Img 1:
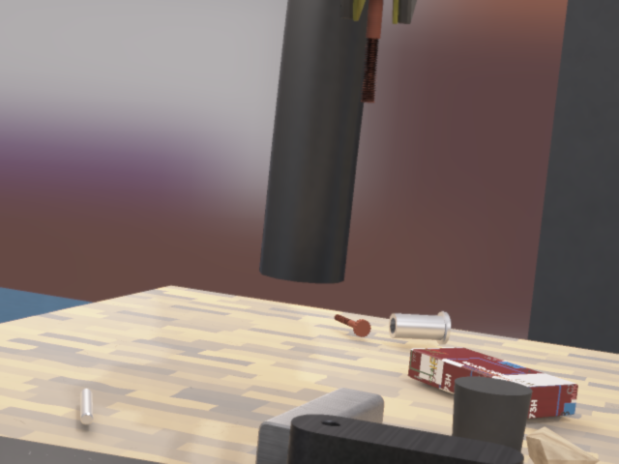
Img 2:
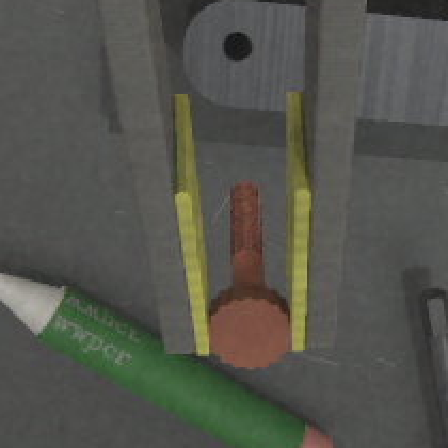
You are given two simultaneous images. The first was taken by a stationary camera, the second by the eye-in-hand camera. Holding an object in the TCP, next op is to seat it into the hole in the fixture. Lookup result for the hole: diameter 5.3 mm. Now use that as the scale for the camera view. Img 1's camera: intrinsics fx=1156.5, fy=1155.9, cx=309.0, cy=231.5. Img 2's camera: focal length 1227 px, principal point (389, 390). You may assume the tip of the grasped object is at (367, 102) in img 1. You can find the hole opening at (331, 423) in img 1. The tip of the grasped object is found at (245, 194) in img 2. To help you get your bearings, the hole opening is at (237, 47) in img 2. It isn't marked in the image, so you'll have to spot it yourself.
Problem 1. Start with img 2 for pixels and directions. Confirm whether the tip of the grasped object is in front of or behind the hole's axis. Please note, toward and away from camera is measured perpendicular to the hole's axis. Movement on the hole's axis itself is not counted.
in front
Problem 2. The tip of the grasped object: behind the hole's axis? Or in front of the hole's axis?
in front
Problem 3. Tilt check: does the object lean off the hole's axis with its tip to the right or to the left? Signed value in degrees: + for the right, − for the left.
0
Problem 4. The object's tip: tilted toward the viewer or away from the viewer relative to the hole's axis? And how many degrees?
6° toward
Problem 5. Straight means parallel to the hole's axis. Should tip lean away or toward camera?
away
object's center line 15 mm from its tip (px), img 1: (372, 46)
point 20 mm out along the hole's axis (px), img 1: (338, 351)
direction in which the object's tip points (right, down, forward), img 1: [-0.07, 0.98, 0.19]
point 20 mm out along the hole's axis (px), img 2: (239, 78)
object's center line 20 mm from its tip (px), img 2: (247, 275)
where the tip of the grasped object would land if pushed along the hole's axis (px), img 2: (237, 19)
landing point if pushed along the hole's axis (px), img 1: (334, 419)
